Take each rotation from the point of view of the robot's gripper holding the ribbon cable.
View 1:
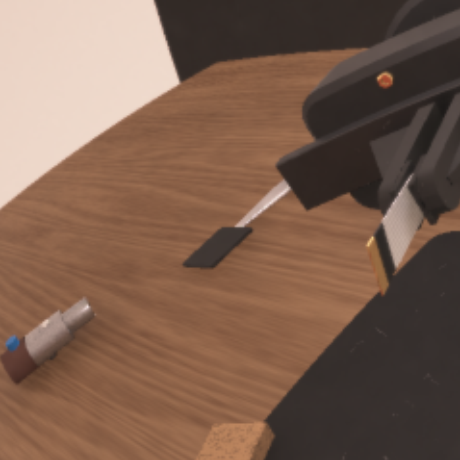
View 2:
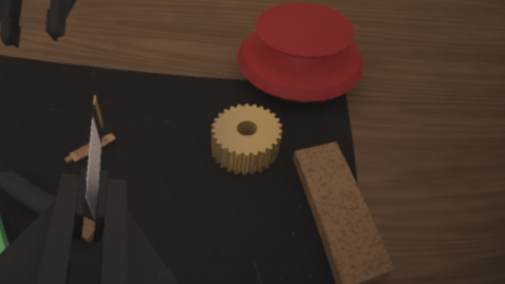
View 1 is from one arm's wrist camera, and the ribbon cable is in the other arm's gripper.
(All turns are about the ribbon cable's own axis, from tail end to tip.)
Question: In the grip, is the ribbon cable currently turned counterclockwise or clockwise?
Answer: Counterclockwise
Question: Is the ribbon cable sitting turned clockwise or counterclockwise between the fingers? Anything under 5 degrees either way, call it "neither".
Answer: Counterclockwise
